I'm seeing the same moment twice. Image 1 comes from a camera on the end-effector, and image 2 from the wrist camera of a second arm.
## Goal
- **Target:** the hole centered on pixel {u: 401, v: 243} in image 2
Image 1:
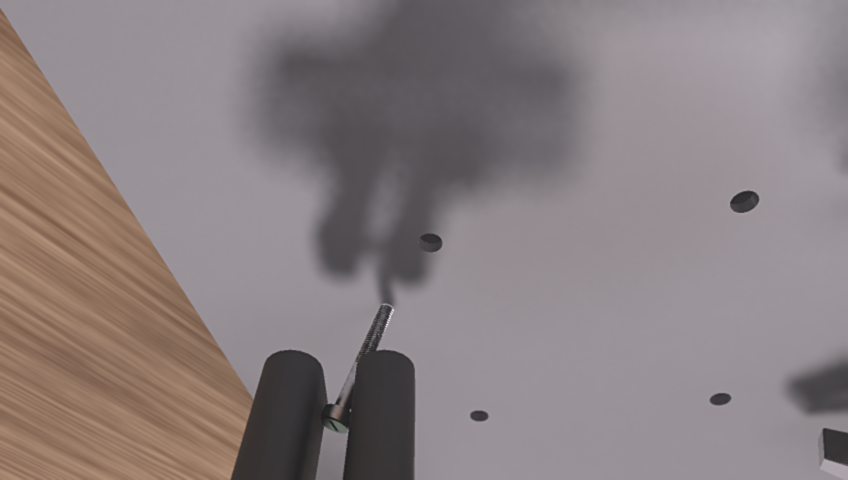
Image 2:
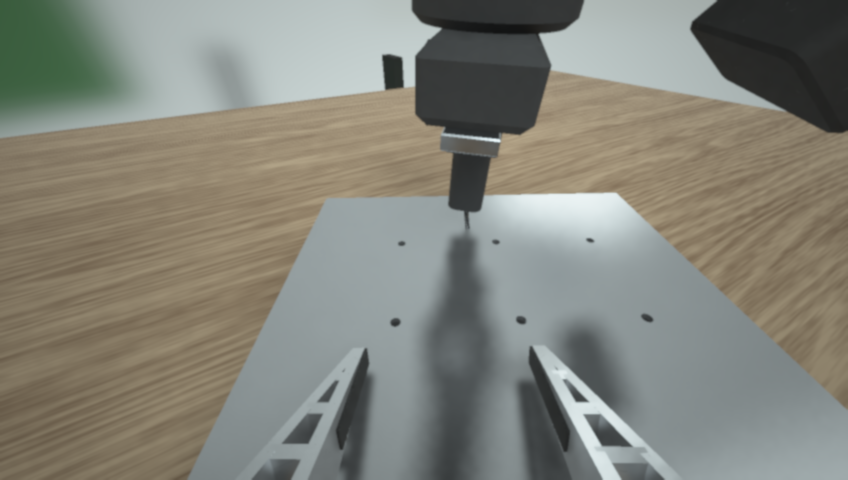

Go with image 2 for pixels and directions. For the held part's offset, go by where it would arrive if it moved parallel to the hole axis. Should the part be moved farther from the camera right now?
No
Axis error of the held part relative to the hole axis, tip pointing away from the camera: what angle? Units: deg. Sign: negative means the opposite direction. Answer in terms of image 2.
-16.0
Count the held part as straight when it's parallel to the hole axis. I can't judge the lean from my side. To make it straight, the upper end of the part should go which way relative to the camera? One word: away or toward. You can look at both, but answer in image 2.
toward
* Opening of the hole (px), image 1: [479, 416]
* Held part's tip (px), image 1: [387, 307]
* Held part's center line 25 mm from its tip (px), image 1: [335, 422]
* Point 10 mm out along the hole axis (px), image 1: [479, 455]
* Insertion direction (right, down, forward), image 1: [0.08, -0.62, 0.78]
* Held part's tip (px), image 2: [467, 229]
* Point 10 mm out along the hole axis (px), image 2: [400, 229]
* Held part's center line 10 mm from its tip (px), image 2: [466, 212]
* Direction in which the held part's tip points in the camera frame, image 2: [0.13, 0.92, 0.37]
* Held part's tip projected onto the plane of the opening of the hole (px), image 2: [467, 229]
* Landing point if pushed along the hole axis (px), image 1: [388, 305]
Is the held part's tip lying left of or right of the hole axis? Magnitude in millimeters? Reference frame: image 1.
Left, 21.2 mm
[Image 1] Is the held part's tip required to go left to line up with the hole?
No
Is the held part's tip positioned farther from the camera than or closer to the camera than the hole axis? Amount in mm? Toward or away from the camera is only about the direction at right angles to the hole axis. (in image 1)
Closer, 33.7 mm
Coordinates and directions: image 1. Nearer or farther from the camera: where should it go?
farther
